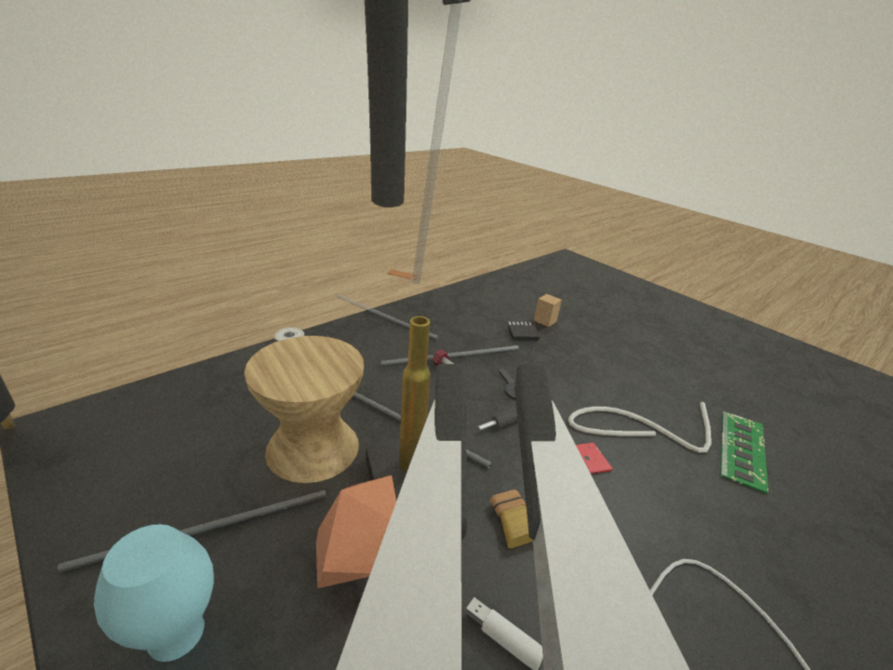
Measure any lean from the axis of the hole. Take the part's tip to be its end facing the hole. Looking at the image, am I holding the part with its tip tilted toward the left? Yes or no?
Yes
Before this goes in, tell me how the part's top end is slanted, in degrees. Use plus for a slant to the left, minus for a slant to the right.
-5°
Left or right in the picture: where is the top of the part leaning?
Right
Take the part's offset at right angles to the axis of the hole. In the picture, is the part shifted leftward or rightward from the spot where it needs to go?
It's shifted leftward.
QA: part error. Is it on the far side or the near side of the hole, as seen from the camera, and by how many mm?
Far side, 1.9 mm
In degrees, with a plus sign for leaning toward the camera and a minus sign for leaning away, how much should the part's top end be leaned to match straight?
-3°
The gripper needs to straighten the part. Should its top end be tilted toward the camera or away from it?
away
